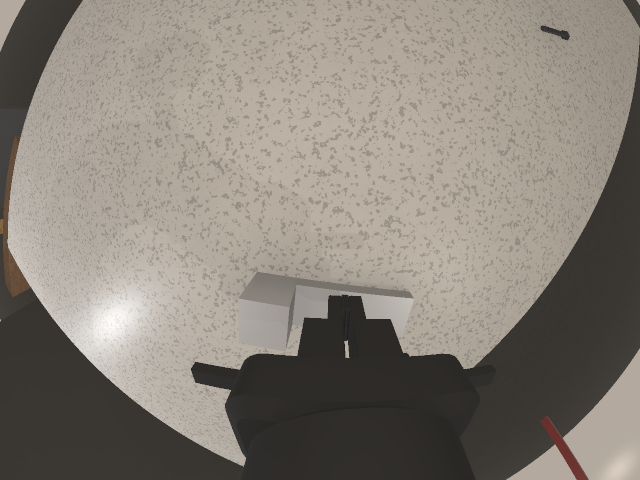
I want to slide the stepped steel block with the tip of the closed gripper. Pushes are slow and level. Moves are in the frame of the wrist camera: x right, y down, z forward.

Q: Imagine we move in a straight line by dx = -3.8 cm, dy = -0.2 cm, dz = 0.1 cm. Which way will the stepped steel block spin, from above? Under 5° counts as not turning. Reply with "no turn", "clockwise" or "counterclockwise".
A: counterclockwise

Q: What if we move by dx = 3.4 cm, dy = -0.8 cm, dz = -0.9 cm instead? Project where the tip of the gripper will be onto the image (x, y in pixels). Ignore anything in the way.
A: [404, 297]

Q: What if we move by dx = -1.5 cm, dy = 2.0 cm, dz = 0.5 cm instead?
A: [318, 338]

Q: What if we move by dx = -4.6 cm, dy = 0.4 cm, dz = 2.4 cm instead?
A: [273, 305]

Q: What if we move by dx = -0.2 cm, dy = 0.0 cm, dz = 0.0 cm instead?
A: [341, 310]

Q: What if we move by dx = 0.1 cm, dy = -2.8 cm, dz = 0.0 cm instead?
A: [346, 262]

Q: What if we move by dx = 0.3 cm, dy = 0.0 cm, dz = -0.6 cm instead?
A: [350, 312]
